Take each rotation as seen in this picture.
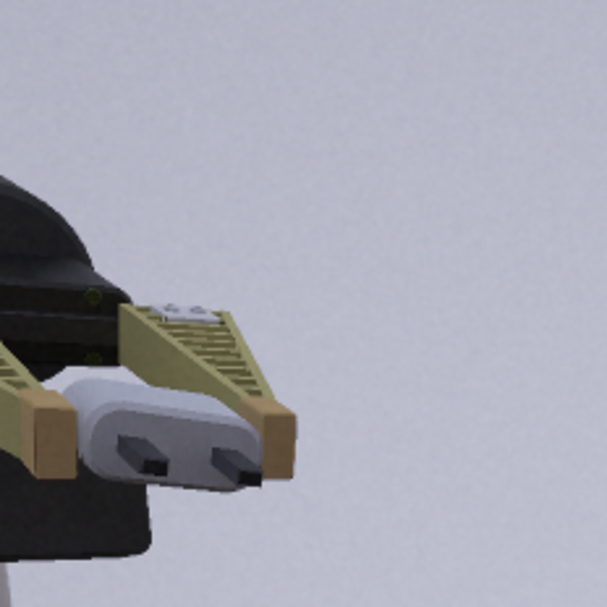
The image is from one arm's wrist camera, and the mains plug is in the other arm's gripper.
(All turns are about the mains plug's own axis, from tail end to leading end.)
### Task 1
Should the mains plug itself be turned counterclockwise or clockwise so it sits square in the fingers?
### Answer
counterclockwise
